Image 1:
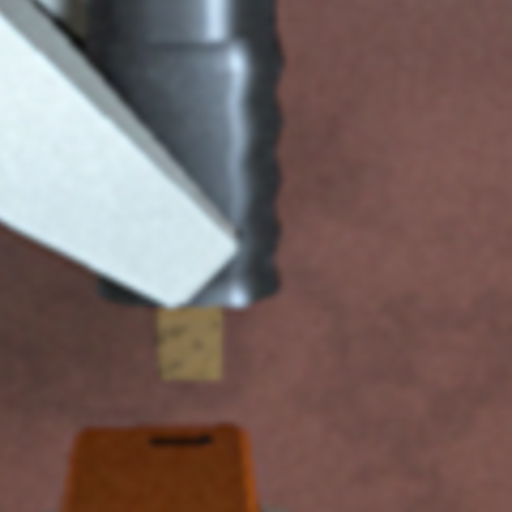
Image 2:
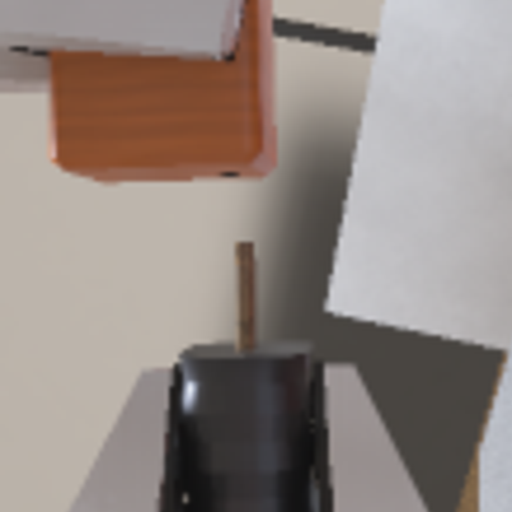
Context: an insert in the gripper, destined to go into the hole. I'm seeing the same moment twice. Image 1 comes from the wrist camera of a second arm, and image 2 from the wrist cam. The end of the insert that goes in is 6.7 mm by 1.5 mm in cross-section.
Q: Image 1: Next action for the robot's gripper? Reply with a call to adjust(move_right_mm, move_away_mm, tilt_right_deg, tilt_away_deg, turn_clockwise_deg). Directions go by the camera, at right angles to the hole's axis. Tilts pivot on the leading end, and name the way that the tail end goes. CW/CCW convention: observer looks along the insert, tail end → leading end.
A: adjust(-1.2, -1.3, 0, 0, -1)
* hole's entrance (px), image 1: x=181, y=441
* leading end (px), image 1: x=190, y=377
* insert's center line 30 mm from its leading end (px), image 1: x=183, y=82
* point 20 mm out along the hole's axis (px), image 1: x=174, y=263
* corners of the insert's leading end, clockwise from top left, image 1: x=158, y=374, x=222, y=373, x=222, y=380, x=158, y=380
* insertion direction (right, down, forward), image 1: [0.04, 0.90, 0.44]
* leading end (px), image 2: x=245, y=241
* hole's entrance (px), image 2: x=229, y=174
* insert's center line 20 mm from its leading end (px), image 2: x=250, y=439
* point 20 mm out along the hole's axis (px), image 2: x=233, y=372
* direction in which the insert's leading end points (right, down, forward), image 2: [-0.03, -1.00, 0.08]
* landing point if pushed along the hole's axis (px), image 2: x=243, y=174
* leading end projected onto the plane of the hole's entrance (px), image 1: x=192, y=434

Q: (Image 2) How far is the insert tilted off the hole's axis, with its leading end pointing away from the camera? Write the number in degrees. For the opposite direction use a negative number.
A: -0.4
